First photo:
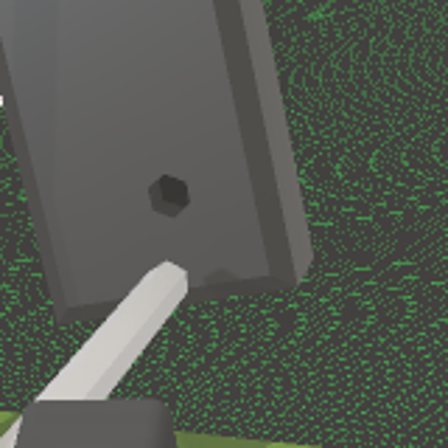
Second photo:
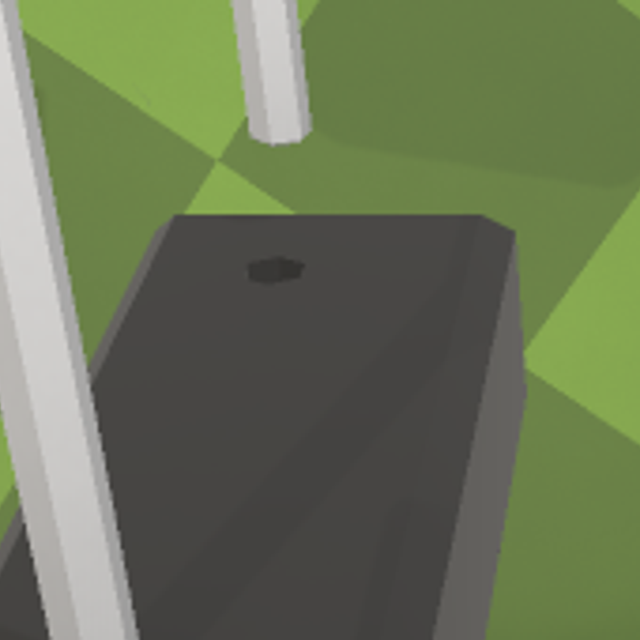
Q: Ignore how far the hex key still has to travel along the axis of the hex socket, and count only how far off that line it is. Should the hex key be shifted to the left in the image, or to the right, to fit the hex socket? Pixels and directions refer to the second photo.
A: It should be shifted to the left.

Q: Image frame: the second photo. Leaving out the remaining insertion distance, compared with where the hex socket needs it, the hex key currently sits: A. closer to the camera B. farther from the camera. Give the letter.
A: B

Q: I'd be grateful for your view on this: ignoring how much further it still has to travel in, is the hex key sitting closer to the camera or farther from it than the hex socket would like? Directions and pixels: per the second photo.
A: farther

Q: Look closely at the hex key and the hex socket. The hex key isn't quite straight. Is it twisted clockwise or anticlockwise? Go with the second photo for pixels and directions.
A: clockwise
